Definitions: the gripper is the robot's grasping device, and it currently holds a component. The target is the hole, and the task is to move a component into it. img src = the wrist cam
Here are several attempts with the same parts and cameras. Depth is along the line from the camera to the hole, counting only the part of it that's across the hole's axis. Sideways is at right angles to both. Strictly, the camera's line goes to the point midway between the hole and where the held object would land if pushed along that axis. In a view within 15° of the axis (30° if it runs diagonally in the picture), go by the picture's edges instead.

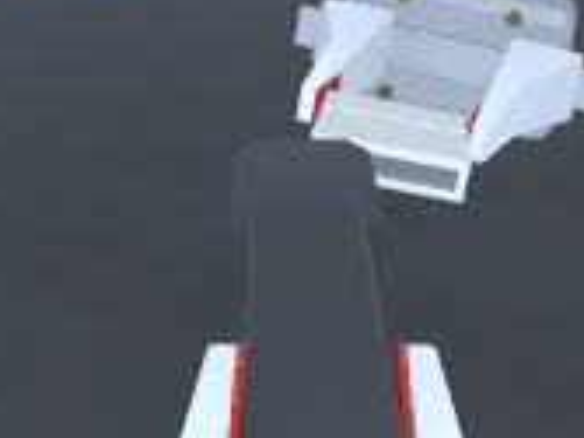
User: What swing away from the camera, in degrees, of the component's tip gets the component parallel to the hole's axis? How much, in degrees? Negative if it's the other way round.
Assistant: 5.0

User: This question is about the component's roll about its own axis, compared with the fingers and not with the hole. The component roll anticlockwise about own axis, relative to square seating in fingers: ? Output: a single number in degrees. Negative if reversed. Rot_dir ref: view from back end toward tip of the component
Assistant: 0.1

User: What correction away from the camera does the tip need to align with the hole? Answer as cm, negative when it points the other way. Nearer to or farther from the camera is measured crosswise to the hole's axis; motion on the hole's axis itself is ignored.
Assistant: 0.17

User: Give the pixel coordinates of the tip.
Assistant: (300, 141)

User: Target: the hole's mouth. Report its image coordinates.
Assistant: (387, 168)

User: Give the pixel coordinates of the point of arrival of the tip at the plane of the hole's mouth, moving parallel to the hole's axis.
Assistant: (302, 136)

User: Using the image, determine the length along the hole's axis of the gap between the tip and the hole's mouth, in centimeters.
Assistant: 0.35 cm

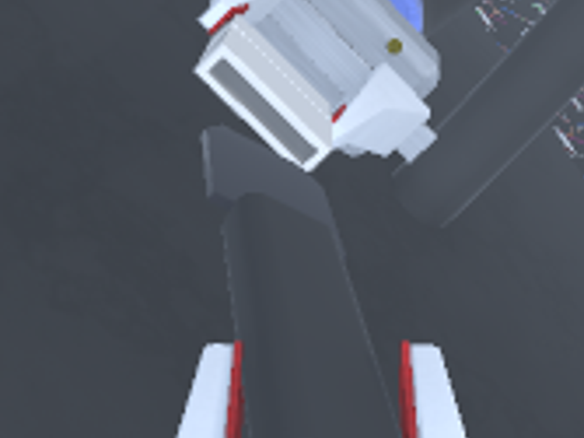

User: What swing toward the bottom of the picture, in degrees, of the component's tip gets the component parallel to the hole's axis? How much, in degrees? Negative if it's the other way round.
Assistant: 5.4

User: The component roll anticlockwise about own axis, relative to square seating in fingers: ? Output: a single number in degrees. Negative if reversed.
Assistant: -31.2

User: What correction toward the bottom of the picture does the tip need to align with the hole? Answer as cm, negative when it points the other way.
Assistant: -0.31

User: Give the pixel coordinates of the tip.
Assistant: (259, 146)

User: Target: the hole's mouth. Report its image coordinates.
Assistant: (263, 111)

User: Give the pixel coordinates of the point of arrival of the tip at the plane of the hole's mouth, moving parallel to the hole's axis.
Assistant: (264, 126)

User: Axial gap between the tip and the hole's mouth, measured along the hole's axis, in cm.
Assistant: Unclear when looking along the axis: probably 1.30 to 3.70 cm. A side view would help.

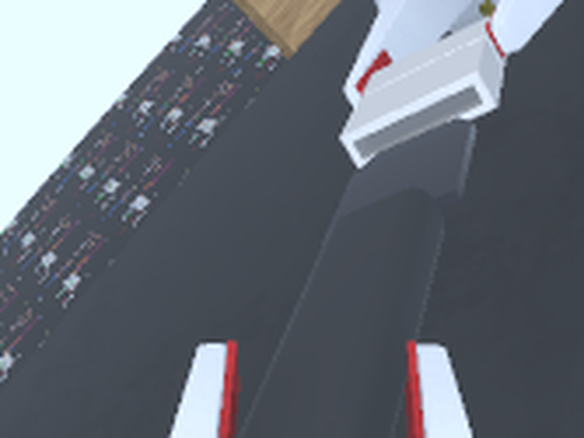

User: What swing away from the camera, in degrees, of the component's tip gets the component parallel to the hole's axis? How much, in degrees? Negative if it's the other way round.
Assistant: 0.0

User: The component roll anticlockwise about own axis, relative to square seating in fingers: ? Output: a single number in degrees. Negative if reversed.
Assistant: 30.1

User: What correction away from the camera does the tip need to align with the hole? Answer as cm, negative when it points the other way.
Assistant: 0.17

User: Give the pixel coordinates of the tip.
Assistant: (419, 136)

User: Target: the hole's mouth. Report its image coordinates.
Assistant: (417, 123)

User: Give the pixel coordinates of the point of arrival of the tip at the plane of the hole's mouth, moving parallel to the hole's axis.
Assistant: (425, 117)

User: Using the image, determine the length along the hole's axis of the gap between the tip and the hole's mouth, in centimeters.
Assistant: 0.98 cm

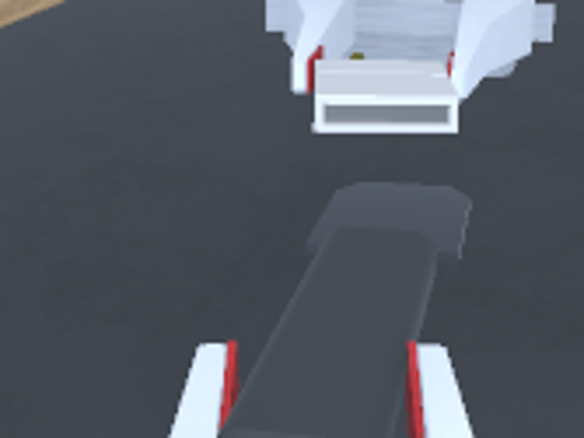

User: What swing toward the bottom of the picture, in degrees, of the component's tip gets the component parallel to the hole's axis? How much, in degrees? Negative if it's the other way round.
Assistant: -0.1

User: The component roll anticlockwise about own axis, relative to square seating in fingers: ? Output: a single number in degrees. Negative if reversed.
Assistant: 0.0

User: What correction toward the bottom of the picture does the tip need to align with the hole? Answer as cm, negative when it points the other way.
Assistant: -0.65

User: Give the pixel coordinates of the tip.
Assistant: (407, 186)

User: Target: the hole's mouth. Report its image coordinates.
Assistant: (386, 114)

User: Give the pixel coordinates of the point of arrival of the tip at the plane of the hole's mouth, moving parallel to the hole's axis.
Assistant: (398, 143)

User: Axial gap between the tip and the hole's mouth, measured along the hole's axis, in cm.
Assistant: Unclear when looking along the axis: probably 2.80 to 5.40 cm. A side view would help.

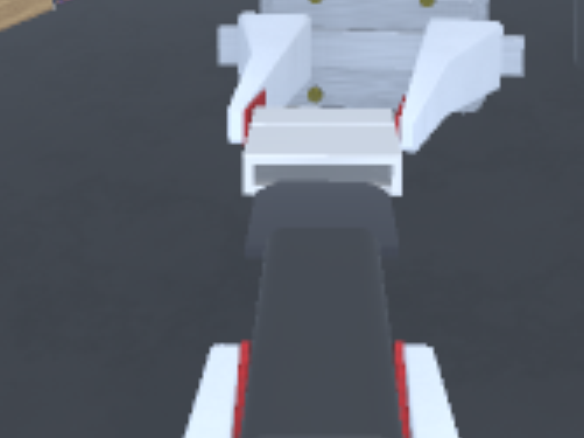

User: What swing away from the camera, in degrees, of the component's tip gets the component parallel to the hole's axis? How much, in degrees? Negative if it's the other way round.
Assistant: 0.0

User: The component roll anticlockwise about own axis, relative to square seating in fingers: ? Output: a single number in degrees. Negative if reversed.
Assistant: 0.0

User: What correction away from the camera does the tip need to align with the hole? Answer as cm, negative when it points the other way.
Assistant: 0.00

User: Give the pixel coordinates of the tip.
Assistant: (322, 183)

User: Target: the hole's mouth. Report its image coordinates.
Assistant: (322, 175)

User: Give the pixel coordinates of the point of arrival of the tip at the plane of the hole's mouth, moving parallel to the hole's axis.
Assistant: (322, 175)

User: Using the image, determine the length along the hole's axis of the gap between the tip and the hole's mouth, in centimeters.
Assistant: 0.51 cm

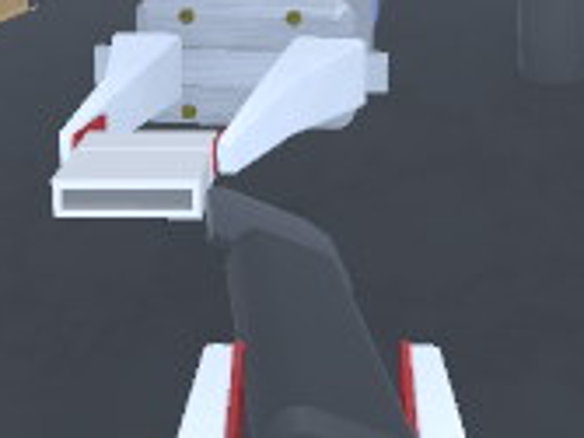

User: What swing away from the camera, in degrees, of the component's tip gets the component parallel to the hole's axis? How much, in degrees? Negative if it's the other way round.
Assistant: -5.4

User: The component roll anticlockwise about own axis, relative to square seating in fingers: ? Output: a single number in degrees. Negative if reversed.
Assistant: -24.2

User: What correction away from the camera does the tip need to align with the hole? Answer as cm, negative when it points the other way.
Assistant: 1.27

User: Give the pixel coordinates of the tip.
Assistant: (264, 205)

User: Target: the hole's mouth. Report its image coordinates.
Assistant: (125, 199)

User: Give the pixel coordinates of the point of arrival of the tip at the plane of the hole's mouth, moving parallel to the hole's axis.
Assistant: (267, 186)

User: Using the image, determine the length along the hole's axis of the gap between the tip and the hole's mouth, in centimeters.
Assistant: 1.25 cm

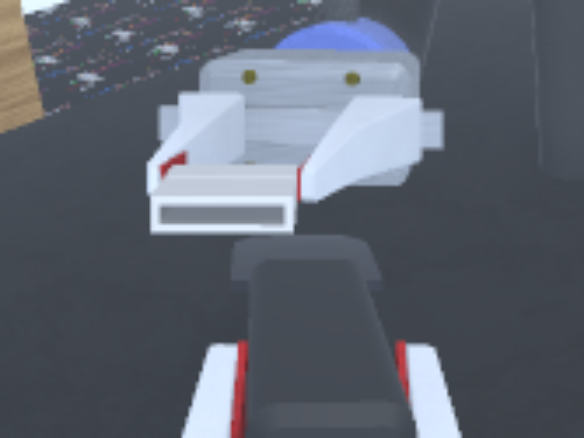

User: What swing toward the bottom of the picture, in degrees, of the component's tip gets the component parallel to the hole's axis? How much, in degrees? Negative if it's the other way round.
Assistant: -1.4

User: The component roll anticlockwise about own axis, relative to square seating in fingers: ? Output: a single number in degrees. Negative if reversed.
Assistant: 0.0

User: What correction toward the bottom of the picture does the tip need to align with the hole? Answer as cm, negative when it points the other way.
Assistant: 0.11

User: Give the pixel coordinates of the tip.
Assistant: (299, 237)

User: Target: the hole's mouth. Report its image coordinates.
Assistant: (221, 214)

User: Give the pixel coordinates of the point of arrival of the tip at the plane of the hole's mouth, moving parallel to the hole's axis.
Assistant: (301, 209)

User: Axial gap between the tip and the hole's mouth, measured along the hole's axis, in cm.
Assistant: Unclear when looking along the axis: probably 2.30 to 4.90 cm. A side view would help.
